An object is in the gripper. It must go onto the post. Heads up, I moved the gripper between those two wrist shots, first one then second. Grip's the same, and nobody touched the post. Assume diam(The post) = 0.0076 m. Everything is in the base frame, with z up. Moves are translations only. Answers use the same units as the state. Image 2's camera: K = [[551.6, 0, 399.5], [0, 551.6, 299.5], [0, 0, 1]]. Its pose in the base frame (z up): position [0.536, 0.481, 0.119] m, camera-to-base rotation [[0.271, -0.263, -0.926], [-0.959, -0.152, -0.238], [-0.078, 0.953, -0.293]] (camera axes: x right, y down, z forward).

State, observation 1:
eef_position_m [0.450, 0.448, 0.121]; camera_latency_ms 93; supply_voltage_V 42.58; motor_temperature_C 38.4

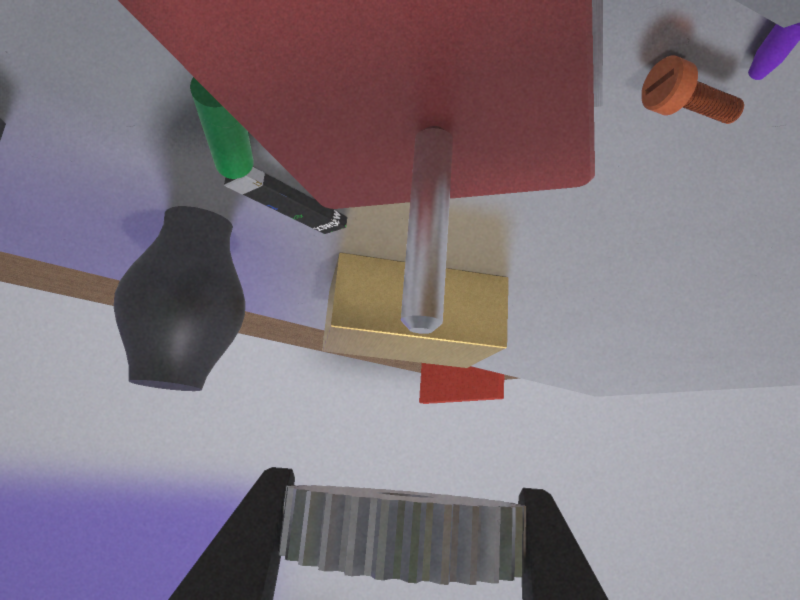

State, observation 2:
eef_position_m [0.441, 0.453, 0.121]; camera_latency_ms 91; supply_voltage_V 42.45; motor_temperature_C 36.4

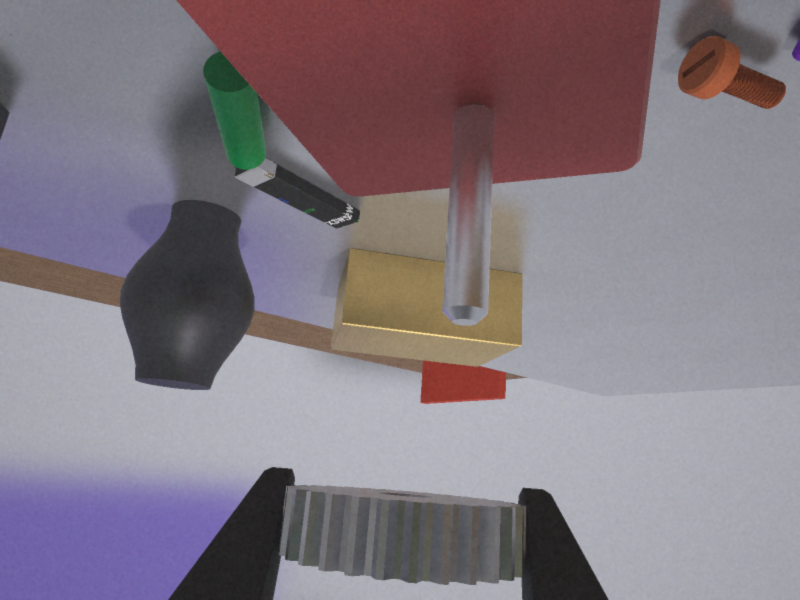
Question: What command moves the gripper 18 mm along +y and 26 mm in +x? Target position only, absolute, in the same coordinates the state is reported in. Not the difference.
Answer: [0.467, 0.471, 0.121]
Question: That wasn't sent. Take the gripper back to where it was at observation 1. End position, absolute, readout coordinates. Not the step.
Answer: [0.450, 0.448, 0.121]
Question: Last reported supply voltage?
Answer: 42.45 V
